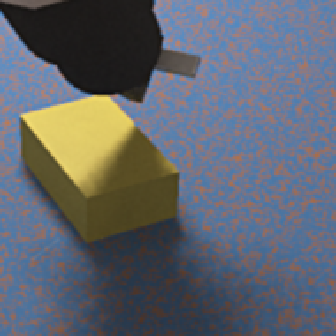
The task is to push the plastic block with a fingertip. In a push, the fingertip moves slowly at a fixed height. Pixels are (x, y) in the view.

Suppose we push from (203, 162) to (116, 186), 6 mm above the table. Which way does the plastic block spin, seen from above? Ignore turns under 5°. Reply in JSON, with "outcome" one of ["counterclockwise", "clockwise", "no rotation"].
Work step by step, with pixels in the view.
In the view, it goes mostly left.
The center of mass is at (96, 164). Projected to the push's height, it's at (96, 177).
The push's line passes below the center of mass.
Pushing left, below the center of mass, turns it clockwise.
Answer: {"outcome": "clockwise"}
